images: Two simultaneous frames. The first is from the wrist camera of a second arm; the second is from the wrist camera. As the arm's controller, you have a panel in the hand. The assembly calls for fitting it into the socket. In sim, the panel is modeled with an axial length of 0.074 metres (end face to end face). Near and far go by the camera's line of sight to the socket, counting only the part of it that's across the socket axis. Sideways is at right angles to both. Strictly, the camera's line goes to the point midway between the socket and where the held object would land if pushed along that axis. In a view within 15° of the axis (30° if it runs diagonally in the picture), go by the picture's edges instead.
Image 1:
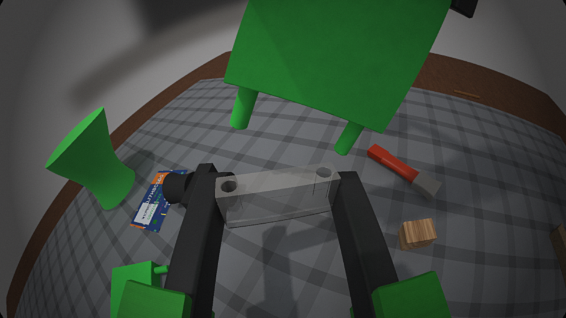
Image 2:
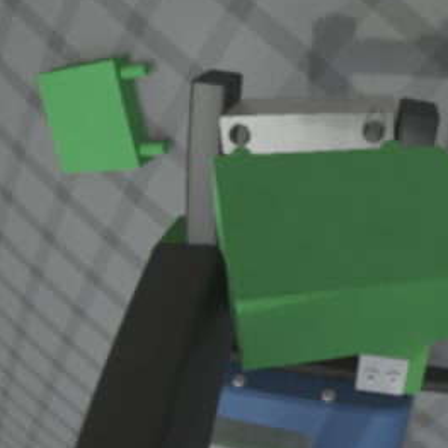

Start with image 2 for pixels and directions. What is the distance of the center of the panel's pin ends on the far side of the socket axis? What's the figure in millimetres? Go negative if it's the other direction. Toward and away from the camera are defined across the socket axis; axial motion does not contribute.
-3.1

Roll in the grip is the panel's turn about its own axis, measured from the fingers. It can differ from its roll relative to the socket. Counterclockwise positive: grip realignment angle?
+4°

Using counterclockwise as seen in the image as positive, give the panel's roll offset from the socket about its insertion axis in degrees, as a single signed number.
-5

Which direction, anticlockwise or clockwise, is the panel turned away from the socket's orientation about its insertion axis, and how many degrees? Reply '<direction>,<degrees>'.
clockwise,5

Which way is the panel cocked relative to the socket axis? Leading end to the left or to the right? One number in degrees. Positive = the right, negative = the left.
-19
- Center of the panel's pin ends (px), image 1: (293, 139)
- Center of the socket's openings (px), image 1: (278, 178)
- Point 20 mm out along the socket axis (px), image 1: (277, 137)
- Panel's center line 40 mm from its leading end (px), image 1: (343, 33)
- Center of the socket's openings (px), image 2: (305, 133)
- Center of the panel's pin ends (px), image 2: (316, 152)
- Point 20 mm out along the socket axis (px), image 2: (293, 155)
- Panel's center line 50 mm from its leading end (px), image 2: (373, 241)
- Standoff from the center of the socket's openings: 18.3 mm
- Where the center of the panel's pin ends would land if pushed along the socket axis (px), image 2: (325, 132)
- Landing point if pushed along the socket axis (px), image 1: (292, 176)

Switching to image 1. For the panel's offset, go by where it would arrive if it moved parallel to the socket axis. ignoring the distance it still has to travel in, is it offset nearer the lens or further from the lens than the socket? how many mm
further from the lens, 1.6 mm
